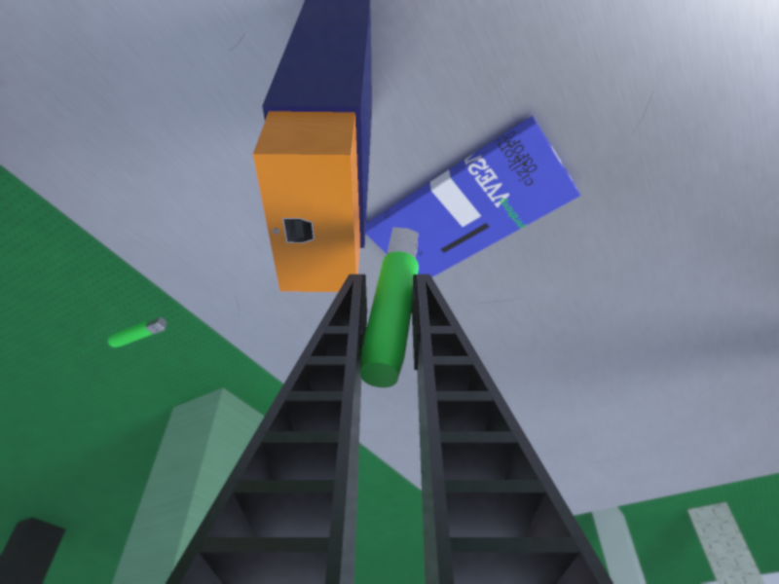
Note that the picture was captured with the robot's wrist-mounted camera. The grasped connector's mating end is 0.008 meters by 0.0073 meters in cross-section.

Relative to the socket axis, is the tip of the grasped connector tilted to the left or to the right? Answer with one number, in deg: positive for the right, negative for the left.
8
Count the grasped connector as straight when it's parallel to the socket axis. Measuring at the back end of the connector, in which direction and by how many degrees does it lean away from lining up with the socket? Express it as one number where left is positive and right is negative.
+8°
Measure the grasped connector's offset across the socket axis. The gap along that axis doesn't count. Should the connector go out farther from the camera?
Yes
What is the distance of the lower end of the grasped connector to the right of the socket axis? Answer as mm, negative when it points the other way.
31.3
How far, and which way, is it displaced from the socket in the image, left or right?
31.3 mm right
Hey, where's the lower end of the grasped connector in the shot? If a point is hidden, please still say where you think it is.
(405, 239)
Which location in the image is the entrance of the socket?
(299, 230)
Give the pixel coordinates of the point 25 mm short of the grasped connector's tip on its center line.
(394, 297)
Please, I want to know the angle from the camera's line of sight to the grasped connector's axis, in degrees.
37
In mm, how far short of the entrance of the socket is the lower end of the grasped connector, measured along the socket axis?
4.4 mm
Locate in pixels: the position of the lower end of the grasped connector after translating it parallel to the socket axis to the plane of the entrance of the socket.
(405, 229)
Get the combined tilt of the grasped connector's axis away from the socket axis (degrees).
8
